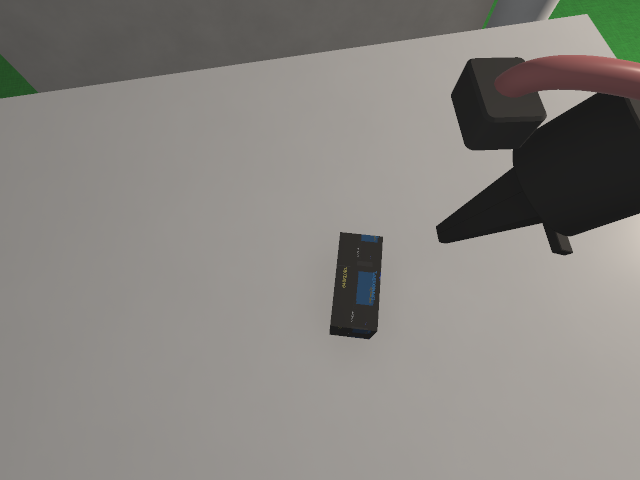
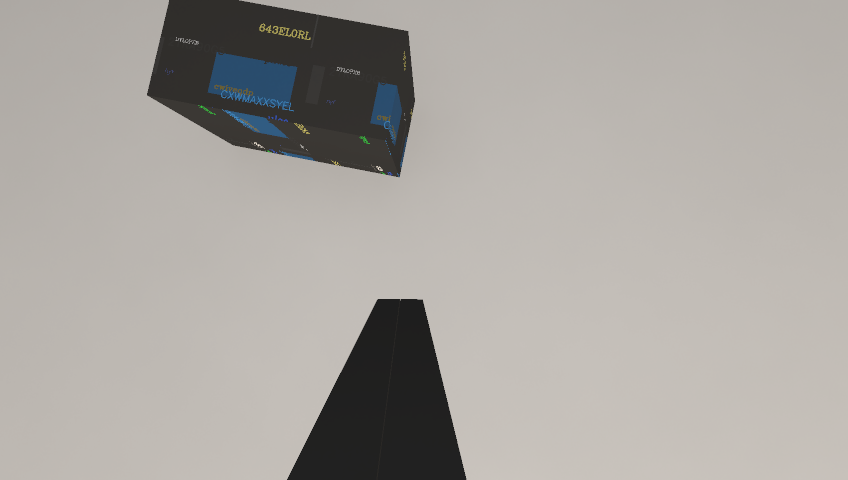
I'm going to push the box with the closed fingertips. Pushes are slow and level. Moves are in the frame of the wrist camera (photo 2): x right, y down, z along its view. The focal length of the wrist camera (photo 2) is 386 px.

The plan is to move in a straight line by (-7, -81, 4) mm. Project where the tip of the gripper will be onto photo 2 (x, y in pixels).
(380, 74)

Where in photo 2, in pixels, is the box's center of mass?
(304, 98)

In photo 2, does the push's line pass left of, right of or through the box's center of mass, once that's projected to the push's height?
Right of it

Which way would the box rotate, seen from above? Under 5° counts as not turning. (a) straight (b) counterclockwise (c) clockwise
b

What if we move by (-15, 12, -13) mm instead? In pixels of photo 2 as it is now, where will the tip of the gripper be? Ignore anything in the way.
(349, 352)

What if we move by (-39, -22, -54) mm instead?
(189, 244)

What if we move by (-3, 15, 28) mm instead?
(398, 330)

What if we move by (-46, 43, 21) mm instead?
(286, 405)
